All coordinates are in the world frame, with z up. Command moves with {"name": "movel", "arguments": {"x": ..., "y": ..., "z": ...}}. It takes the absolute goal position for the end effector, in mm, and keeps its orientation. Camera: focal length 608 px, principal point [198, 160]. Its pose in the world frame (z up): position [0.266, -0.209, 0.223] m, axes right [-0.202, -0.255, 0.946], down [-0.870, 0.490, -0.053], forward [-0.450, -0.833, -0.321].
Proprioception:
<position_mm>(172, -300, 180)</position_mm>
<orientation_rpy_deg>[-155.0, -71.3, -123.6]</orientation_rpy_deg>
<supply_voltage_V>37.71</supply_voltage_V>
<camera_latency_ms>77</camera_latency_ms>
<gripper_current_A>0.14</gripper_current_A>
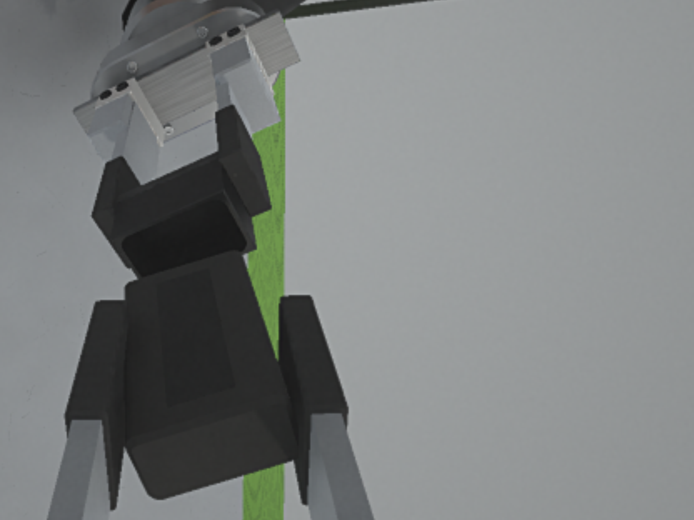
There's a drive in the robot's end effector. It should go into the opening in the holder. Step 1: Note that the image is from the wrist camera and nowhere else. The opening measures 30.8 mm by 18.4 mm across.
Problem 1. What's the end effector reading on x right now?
172
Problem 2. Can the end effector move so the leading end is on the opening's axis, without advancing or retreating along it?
{"name": "movel", "arguments": {"x": 173, "y": -300, "z": 178}}
